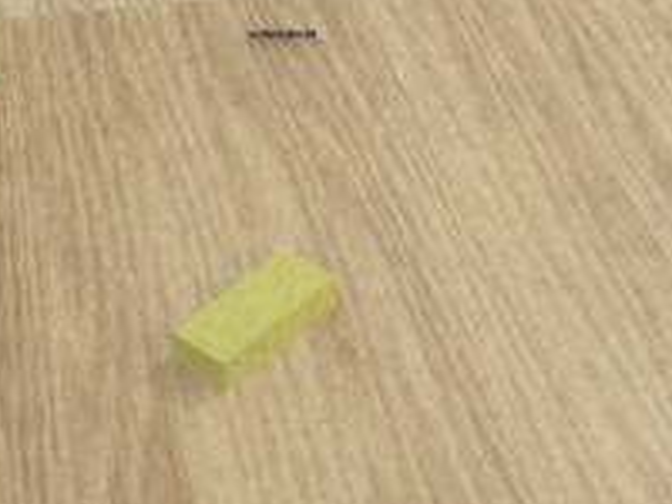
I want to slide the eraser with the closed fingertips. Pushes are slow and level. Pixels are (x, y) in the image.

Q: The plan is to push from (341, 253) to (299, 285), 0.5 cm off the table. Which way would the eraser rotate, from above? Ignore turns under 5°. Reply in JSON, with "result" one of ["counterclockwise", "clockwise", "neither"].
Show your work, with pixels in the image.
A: In the image, it goes mostly left.
The center of mass is at (256, 318).
The push's line passes through the center of mass.
Pushing left, through the center of mass, slides it with almost no turn.
Answer: {"result": "neither"}
